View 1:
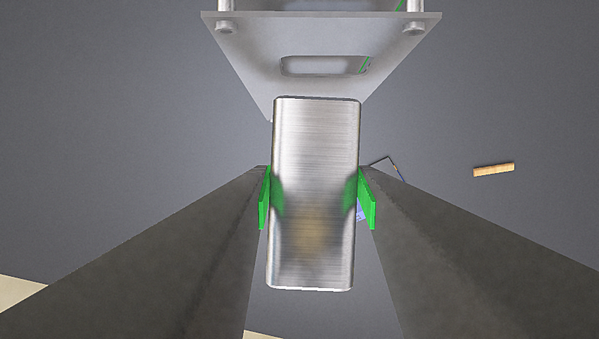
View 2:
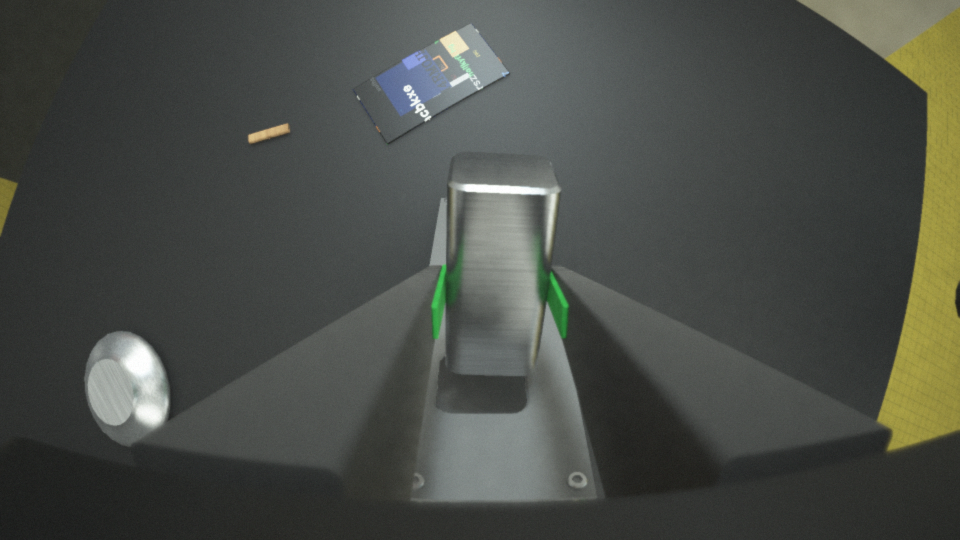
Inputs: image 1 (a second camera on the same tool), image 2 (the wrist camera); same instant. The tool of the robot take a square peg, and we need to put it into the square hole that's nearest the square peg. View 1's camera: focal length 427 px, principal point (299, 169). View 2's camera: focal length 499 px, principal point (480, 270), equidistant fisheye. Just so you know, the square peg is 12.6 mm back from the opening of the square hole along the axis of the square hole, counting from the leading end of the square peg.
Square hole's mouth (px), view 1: (325, 67)
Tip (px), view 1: (316, 103)
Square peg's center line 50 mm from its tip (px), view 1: (310, 234)
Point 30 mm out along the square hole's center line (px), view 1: (325, 148)
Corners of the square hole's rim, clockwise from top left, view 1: (280, 55), (377, 56), (362, 77), (283, 77)
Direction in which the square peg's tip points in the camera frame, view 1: [0.04, -1.00, 0.00]
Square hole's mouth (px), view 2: (481, 379)
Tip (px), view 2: (490, 347)
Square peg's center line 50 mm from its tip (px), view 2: (499, 220)
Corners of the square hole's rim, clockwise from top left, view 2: (440, 350), (522, 351), (528, 411), (434, 411)
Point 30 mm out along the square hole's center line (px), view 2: (482, 314)
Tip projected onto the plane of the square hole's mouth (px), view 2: (490, 373)
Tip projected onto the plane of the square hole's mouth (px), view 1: (316, 70)
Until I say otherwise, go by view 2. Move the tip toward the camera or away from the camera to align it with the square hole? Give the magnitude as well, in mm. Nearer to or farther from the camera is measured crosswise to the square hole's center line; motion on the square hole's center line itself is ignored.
Toward, 3.6 mm
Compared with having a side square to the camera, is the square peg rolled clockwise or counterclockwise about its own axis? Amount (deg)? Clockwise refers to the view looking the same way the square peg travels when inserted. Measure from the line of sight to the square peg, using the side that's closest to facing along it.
Counterclockwise, 4 deg
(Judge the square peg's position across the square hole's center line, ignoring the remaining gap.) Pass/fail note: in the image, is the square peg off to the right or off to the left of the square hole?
Off to the right
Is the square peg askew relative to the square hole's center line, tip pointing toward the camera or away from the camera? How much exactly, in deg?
0 deg
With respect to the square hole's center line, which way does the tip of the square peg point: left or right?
Left
